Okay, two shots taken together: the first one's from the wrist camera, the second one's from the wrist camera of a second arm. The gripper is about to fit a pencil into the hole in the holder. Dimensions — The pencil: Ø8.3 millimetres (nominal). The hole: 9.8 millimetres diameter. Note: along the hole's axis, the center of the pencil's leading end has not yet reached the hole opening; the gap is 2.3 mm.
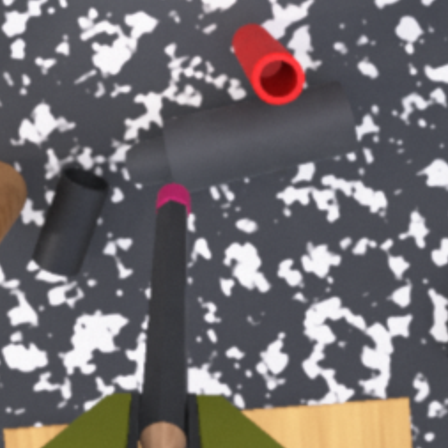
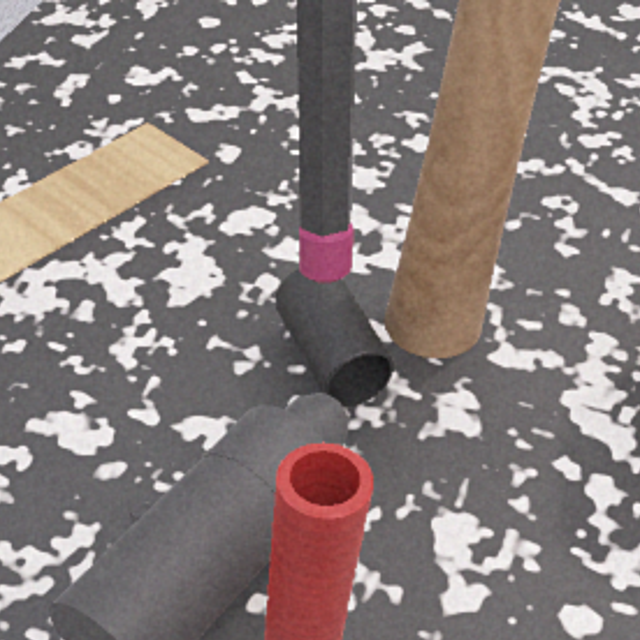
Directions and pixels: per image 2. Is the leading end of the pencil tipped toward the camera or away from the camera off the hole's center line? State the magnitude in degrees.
toward, 7°

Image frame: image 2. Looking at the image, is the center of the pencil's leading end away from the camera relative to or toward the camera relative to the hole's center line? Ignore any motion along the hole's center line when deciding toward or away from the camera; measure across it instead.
away

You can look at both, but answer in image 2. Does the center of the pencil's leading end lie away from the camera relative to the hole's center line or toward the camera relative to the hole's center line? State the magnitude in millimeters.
away, 40 mm
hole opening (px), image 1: [278, 78]
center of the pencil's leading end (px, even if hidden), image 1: [173, 196]
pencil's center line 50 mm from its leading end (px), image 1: [167, 330]
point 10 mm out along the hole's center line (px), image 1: [284, 87]
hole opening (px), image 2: [325, 477]
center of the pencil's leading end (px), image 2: [325, 272]
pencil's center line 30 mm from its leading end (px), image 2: [326, 78]
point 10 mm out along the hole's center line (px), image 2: [331, 429]
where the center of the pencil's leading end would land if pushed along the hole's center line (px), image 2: [324, 283]
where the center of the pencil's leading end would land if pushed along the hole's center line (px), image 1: [173, 193]

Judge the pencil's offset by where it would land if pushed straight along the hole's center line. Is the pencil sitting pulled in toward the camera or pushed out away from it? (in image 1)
Pushed out away from the camera, 22 mm.
